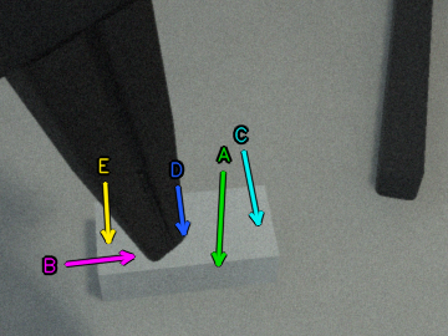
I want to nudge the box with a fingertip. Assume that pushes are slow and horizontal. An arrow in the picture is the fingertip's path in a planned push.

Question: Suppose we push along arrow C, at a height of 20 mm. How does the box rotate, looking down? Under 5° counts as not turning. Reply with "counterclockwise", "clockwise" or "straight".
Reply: clockwise
